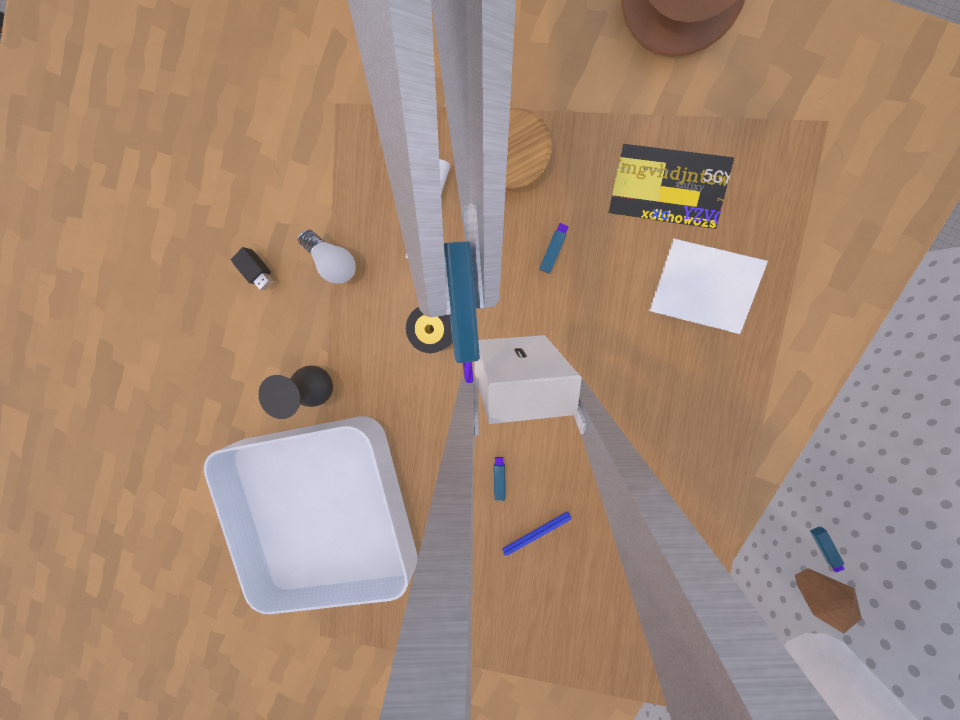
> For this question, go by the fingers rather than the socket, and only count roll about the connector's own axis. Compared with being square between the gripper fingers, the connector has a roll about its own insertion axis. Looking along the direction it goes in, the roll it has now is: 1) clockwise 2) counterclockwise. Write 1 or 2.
1

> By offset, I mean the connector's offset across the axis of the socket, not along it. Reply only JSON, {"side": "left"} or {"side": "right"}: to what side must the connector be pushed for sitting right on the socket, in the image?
{"side": "right"}

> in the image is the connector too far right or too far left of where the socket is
too far left

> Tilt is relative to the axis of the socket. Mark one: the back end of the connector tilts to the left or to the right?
left

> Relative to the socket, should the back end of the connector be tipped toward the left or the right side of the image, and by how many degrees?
Toward the right side, 4 degrees

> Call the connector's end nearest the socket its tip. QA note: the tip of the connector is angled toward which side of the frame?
Right

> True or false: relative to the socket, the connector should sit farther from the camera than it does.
True

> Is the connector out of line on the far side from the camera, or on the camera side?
On the camera side, 27.7 mm.

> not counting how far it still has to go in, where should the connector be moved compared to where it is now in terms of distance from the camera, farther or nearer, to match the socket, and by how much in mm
farther, 27.7 mm

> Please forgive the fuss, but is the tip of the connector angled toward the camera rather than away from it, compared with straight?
Yes

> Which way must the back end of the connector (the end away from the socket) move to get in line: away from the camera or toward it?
Toward it
